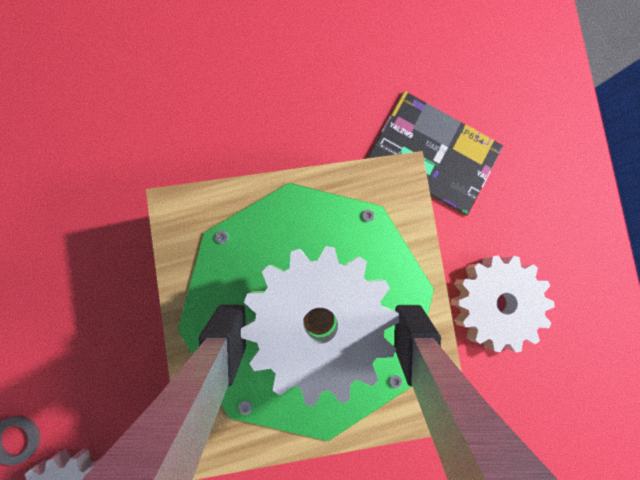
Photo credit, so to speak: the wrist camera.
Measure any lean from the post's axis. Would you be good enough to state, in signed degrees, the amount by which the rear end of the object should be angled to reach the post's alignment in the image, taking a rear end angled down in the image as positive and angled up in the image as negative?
-3°
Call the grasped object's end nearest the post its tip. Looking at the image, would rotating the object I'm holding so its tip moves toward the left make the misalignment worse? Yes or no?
No
